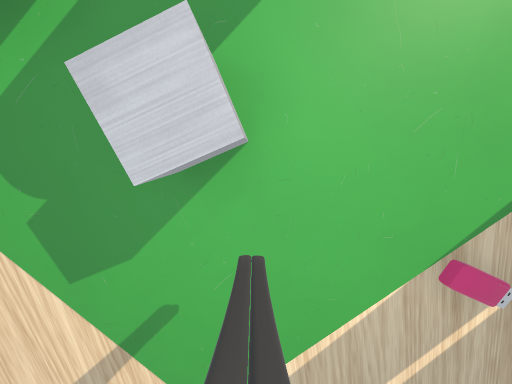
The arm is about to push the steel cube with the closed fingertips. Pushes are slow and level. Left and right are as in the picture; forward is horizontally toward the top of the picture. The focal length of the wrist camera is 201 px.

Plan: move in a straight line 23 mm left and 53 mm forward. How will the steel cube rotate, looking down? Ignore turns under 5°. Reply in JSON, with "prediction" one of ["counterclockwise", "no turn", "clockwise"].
{"prediction": "no turn"}

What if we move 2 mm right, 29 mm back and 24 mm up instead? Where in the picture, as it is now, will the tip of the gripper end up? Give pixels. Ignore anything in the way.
(255, 362)

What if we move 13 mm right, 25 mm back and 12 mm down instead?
(275, 289)

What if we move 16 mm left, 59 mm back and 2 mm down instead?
(222, 357)

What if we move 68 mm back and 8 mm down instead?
(252, 359)

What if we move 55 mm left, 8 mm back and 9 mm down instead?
(145, 264)
